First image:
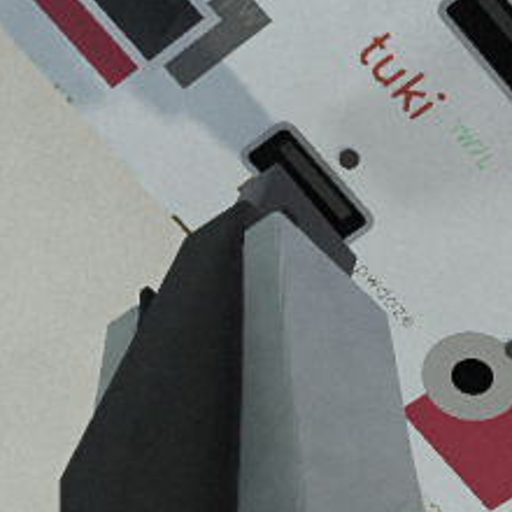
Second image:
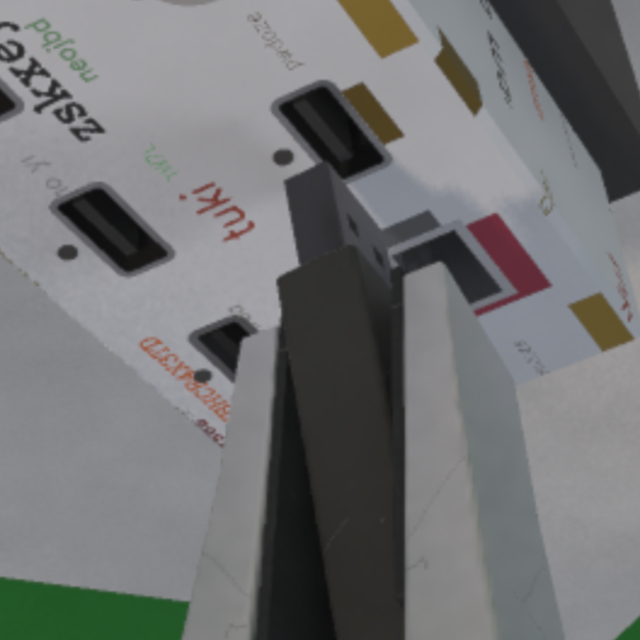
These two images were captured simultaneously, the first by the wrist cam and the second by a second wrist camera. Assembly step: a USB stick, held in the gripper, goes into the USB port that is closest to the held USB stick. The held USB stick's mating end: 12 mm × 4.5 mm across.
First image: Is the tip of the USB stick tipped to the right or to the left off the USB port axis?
Right
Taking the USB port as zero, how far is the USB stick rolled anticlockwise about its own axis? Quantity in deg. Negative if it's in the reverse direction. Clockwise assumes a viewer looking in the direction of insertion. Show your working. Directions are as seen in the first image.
Across its tip, its midline runs from [260, 173] to [340, 269]
Matched to the USB port, that would run from [259, 174] to [341, 268]
So it's rolled about 2° clockwise
Answer: -2
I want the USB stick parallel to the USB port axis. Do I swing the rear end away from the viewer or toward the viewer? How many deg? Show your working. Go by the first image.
Tip at [300, 221]
30 mm back along its center line: [227, 404]
If it were straight, that would be at [247, 393]
The difference has a component of 16.5 px away from the viewer
At about 11.04 px/mm, that's 16.5 / 11.04 = 1.5 mm
Its rear end leans asin(1.5 / 30) = 3° that way, so its tip points toward the viewer
Answer: Toward, 3 degrees
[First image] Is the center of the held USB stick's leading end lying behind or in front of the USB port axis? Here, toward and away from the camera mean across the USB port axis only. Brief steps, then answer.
The first image: tip at [300, 221], USB port at [307, 188]
The second image: tip at [334, 205], USB port at [332, 133]
Let g be the gap along the axis, d the offset away from the first image's camera, and s the offset to the right in the first image
s ≈ 0.4 mm
In the first image it looks 3.1 mm out along the axis: 0.44 g + 0.9 d = 3.1
In the second image it looks 6.6 mm out along the axis: 0.73 g - 0.57 d - 0.37 s = 6.6
Solving: g = 8.6 mm, d = -0.8 mm
Answer: In front
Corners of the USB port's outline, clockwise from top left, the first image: [245, 155], [285, 125], [369, 221], [328, 250]
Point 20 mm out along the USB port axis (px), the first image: [276, 286]
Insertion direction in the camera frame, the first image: [0.17, -0.34, 0.93]
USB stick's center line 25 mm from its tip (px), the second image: [381, 429]
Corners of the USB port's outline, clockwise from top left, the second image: [275, 105], [324, 83], [387, 160], [339, 181]
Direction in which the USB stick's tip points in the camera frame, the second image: [-0.17, -0.68, 0.72]
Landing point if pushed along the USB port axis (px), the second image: [325, 138]
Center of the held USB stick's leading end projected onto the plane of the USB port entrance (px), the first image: [312, 183]
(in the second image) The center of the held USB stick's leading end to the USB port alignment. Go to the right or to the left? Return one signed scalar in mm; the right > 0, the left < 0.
+0.7
